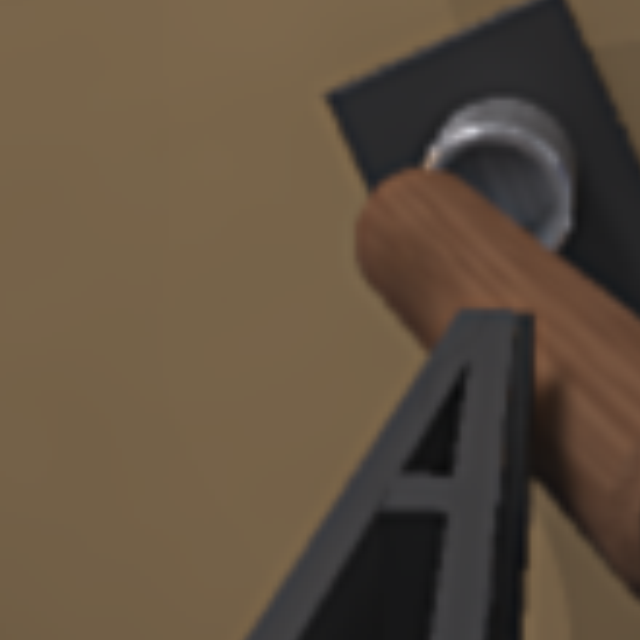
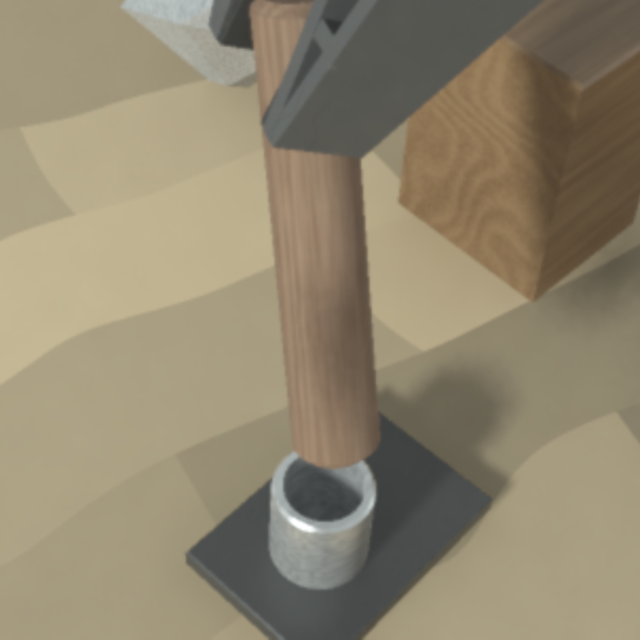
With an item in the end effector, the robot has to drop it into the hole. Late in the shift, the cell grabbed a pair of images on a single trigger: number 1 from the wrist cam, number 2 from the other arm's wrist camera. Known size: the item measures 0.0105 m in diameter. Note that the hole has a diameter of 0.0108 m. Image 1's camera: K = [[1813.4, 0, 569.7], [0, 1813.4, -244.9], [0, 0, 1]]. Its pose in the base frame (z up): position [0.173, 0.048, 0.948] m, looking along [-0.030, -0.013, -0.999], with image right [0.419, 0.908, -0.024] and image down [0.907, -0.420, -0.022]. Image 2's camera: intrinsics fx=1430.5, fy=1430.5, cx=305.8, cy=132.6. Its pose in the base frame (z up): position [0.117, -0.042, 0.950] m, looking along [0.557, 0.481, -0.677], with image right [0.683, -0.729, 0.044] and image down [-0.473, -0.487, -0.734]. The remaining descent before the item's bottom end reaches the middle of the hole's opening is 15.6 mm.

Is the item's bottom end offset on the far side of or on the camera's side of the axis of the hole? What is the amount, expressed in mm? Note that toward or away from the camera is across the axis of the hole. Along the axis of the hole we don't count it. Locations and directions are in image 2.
camera's side, 5.0 mm

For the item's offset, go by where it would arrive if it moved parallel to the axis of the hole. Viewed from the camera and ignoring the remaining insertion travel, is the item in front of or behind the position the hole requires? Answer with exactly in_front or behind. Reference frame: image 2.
in_front

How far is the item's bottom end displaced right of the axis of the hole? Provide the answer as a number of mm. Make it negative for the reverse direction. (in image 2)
1.1

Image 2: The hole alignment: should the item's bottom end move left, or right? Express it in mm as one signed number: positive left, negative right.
1.1

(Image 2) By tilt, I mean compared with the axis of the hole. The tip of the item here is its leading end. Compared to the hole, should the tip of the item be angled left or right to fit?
Left.

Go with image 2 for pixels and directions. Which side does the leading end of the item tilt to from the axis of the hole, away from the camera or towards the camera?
towards

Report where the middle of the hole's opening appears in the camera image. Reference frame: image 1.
(493, 204)

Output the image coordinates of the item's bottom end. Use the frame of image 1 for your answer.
(416, 232)

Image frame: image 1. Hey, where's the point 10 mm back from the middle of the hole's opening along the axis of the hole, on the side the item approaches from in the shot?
(484, 232)

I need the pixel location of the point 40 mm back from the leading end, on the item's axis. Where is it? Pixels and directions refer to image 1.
(593, 402)

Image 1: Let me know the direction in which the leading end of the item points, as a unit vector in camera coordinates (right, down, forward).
[-0.33, 0.00, 0.94]

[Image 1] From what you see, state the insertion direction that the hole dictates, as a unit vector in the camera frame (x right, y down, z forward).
[0.02, 0.02, 1.00]

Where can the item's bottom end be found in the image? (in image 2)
(336, 448)

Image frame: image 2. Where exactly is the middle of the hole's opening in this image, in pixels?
(324, 485)

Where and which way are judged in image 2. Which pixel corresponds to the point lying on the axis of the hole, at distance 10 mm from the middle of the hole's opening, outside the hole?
(328, 440)

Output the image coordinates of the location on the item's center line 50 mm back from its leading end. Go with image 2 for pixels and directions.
(304, 56)

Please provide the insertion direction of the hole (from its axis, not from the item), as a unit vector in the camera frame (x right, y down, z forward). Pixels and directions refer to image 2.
[-0.04, 0.73, 0.68]

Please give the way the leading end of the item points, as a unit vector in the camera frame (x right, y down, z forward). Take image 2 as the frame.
[0.08, 0.92, 0.39]

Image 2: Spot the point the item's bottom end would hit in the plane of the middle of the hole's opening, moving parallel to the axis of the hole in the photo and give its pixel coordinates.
(329, 520)

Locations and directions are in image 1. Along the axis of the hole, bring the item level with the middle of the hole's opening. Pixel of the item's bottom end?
(435, 189)

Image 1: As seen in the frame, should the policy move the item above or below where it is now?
Below

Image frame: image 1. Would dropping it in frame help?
Yes
